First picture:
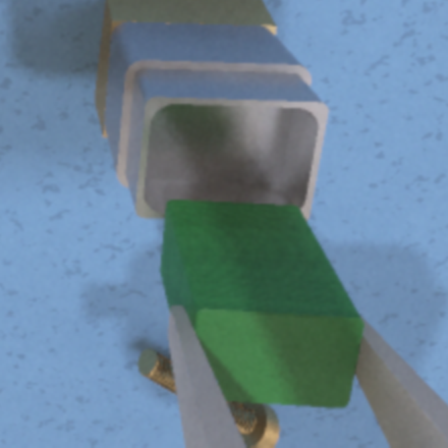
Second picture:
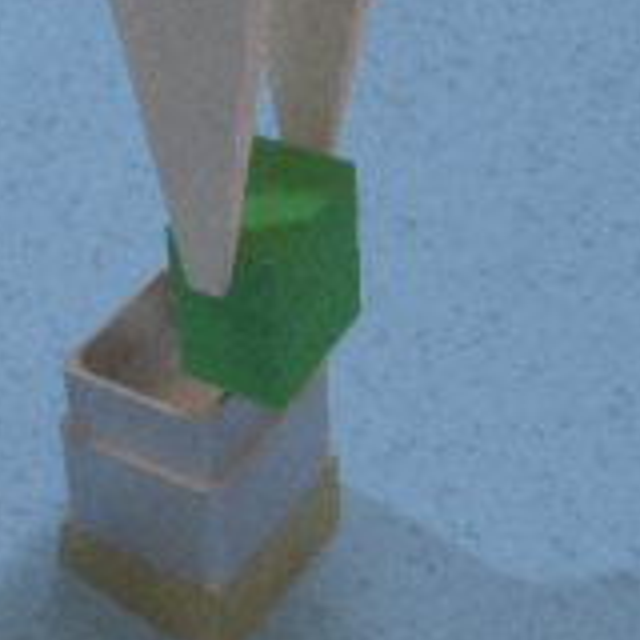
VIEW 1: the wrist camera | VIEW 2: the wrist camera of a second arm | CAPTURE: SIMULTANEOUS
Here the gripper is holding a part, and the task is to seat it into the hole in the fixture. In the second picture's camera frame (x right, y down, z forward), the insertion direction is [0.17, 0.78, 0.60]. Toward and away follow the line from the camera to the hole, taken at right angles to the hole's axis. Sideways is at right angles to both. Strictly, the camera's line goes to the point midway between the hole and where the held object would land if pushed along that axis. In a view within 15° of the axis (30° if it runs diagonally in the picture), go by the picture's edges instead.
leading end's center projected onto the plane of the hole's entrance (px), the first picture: (222, 227)
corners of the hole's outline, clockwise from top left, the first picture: (152, 103), (322, 108), (302, 218), (141, 212)
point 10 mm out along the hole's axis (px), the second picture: (185, 288)
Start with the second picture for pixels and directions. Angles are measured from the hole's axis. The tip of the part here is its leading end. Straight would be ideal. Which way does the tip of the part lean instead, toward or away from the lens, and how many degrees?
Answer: Away from the lens, 2°
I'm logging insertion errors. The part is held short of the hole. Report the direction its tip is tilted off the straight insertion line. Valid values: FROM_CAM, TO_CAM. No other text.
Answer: FROM_CAM
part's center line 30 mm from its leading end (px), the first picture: (270, 352)
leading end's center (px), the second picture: (271, 342)
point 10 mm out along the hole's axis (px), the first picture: (243, 189)
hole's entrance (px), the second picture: (189, 332)
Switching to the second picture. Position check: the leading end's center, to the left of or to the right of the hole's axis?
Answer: right
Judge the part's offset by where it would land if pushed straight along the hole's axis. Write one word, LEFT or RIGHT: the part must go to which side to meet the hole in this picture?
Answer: LEFT
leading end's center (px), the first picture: (228, 240)
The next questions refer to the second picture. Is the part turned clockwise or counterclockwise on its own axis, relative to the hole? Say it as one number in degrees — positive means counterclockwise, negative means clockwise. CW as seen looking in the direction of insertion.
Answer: +1
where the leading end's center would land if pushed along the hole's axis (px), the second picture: (272, 362)
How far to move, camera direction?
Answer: 8.7 mm away from the camera.
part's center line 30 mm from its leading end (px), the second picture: (261, 204)
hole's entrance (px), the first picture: (229, 162)
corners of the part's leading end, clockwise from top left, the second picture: (262, 276), (364, 310), (281, 413), (177, 373)
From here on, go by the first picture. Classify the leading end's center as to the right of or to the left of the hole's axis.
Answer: left
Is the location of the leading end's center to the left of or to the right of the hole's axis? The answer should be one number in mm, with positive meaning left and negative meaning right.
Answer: +7.3
